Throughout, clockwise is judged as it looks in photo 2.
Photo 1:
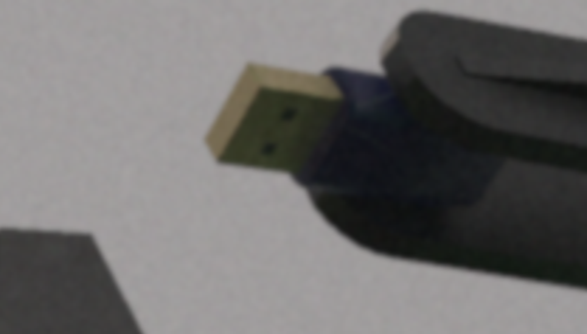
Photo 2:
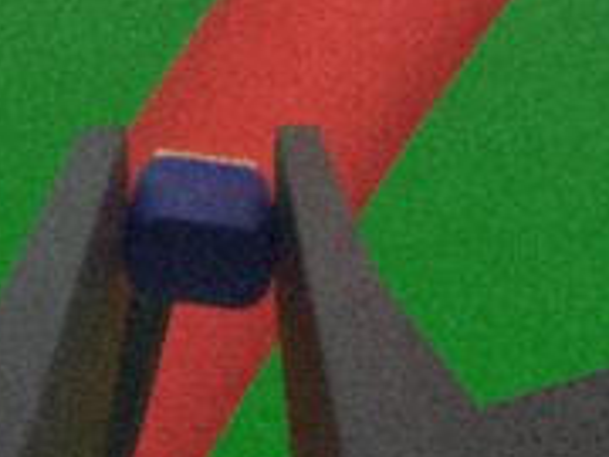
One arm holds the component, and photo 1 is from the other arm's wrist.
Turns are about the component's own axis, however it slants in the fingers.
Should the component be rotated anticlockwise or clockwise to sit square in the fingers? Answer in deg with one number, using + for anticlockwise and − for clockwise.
8
